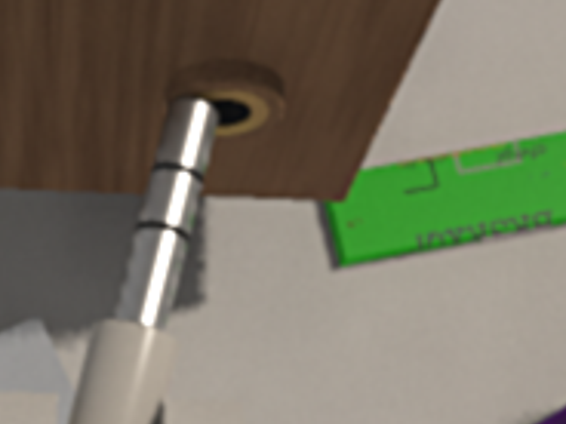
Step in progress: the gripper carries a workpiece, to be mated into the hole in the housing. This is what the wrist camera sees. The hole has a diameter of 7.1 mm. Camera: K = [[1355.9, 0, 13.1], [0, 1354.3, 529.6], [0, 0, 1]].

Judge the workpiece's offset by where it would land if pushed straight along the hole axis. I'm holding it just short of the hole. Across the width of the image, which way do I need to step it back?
To the right.

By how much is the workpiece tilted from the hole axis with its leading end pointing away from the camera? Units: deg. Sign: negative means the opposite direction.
-2

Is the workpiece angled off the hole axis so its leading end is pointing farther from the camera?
no

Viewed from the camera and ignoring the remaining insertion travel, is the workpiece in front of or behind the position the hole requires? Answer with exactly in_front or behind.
in_front

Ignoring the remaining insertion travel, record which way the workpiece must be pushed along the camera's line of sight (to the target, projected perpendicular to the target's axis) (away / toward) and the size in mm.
Away, 2.8 mm

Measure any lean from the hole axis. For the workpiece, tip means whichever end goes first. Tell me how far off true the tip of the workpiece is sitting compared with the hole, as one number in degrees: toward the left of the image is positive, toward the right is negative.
-12°

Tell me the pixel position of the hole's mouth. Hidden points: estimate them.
[223, 112]

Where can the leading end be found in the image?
[194, 106]

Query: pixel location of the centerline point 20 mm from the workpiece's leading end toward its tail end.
[155, 258]

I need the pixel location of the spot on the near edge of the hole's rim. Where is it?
[224, 98]

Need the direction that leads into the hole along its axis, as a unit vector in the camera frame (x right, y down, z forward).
[0.06, -0.98, 0.20]

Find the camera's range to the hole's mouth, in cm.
17.7 cm

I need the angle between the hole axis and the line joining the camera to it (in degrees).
61

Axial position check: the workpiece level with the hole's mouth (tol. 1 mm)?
yes

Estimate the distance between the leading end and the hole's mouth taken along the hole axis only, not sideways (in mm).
0.6

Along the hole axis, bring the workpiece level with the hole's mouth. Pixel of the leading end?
[194, 101]
